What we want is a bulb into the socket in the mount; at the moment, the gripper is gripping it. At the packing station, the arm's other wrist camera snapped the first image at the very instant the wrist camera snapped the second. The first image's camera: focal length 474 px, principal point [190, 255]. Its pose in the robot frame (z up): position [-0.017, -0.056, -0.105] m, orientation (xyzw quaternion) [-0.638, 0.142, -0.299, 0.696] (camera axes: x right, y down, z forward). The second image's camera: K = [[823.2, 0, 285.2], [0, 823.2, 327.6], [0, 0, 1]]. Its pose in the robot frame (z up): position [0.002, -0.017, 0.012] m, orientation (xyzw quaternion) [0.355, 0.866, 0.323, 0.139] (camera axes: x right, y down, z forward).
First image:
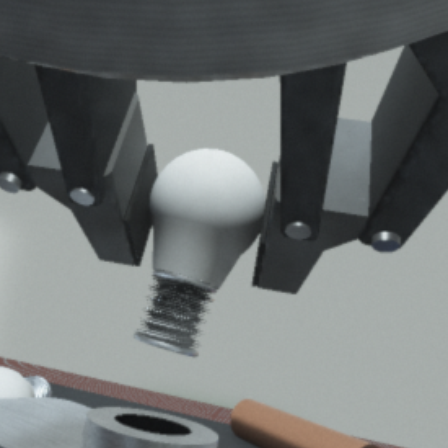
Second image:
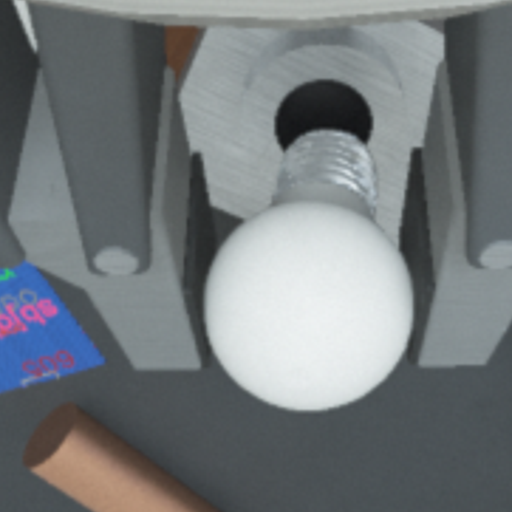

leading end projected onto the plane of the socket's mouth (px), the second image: [326, 123]
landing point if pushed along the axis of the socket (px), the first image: [150, 424]
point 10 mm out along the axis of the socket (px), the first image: [161, 380]
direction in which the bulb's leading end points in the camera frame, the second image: [0.12, -0.66, 0.74]
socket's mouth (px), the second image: [323, 126]
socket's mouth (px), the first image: [153, 424]
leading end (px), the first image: [165, 347]
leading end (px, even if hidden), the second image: [328, 172]
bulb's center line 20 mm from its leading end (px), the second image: [318, 240]
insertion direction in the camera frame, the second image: [0.01, -0.66, 0.75]
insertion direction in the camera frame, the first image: [-0.18, 0.97, -0.15]
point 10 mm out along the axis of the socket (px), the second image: [324, 152]

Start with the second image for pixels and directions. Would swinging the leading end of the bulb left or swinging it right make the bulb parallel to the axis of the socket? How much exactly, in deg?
6.2° left

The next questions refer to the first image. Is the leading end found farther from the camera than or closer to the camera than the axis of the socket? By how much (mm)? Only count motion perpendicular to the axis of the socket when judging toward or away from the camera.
0.5 mm closer
